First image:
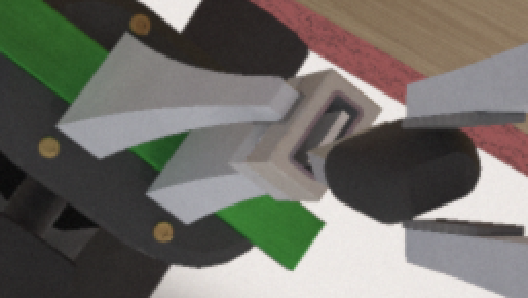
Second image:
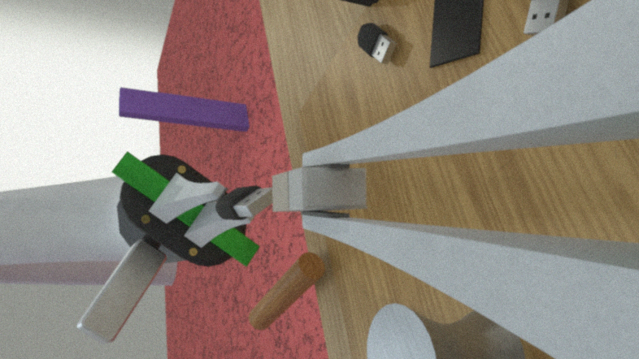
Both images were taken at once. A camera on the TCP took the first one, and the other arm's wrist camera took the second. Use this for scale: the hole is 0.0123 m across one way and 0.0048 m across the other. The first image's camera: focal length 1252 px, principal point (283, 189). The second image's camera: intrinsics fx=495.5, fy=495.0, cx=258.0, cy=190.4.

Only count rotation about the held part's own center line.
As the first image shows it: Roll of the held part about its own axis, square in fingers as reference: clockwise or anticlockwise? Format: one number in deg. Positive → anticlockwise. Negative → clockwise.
21

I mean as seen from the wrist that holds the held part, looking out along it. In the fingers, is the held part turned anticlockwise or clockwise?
anticlockwise

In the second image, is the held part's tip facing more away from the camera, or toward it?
toward
